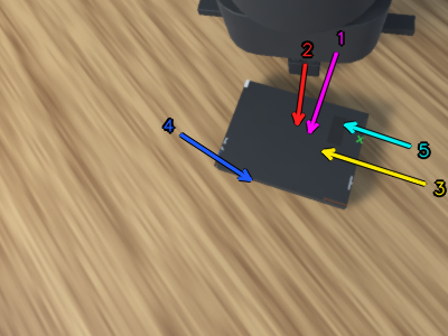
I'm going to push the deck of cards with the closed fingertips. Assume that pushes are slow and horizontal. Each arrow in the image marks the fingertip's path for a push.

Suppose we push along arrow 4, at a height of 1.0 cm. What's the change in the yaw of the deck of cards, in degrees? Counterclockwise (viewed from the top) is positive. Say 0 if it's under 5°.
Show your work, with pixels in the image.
The push goes from [181, 135] to [249, 179].
In the image, it goes mostly right.
The center of mass is at [293, 142].
The push's line passes below the center of mass.
Pushing right, below the center of mass, turns it counterclockwise.
Answer: 27
